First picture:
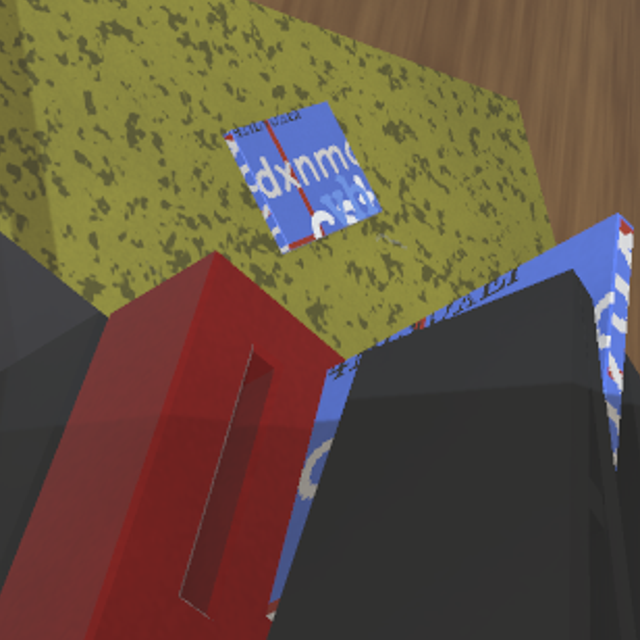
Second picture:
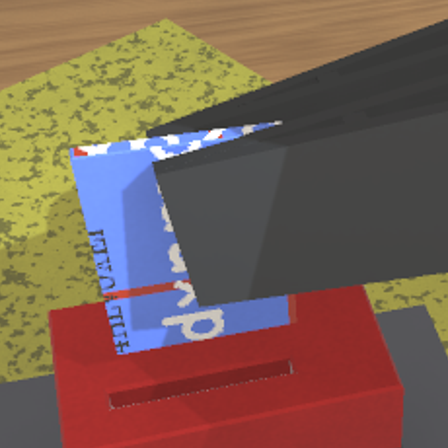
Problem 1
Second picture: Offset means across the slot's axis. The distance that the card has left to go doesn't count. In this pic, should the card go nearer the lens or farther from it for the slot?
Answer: Nearer
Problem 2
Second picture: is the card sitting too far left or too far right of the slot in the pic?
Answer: too far right
